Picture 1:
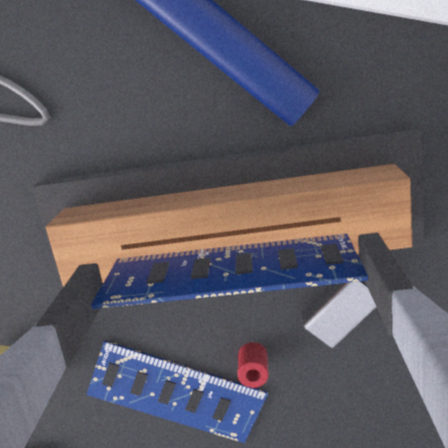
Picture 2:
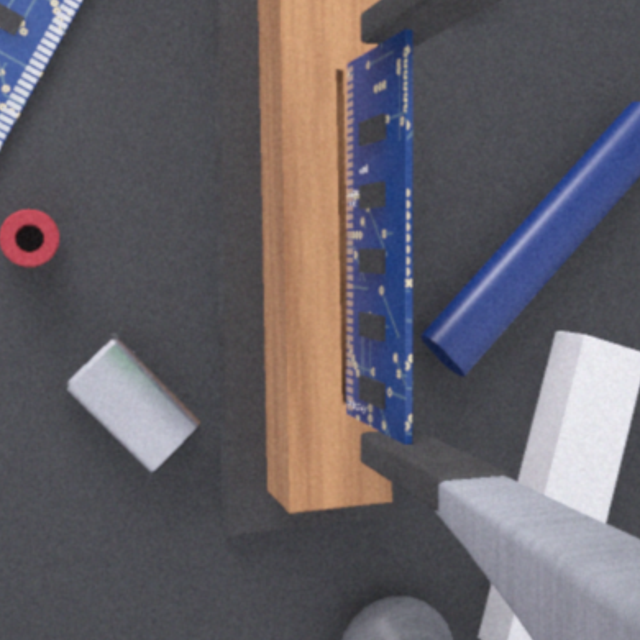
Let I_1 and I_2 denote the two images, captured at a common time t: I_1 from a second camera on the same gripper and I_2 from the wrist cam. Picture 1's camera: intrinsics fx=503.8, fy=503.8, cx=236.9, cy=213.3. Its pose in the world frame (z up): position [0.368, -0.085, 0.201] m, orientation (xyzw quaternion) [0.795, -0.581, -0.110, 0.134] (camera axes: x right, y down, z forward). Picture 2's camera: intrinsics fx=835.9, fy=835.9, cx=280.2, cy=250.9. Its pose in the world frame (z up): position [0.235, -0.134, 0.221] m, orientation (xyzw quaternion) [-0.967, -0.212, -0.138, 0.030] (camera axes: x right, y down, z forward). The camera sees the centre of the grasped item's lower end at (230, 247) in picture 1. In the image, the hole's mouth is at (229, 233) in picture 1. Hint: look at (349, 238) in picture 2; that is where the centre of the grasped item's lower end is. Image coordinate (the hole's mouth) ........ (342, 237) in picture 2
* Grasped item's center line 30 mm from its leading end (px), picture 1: (227, 288)
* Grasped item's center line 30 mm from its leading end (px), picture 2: (403, 237)
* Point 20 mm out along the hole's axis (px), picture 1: (227, 256)
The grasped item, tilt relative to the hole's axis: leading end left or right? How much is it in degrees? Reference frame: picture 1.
0°
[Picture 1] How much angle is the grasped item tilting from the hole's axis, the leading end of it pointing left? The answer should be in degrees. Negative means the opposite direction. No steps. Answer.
0
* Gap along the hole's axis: 9 mm
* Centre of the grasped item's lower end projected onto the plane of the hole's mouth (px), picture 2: (336, 239)
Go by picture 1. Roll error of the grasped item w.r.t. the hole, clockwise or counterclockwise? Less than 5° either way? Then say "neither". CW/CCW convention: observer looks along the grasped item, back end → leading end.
neither
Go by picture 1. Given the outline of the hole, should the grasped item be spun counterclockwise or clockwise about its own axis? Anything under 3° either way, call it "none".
none
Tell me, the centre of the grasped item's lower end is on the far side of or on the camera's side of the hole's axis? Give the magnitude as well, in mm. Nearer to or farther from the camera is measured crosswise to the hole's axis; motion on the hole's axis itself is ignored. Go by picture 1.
Far side, 2 mm
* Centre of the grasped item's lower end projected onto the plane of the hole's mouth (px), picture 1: (231, 237)
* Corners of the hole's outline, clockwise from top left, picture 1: (124, 244), (337, 217), (337, 222), (125, 249)
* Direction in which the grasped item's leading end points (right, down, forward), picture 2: [-0.28, 0.00, 0.96]
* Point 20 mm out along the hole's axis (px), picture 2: (374, 235)
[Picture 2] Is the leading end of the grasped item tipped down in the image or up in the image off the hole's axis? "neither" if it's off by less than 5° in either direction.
neither
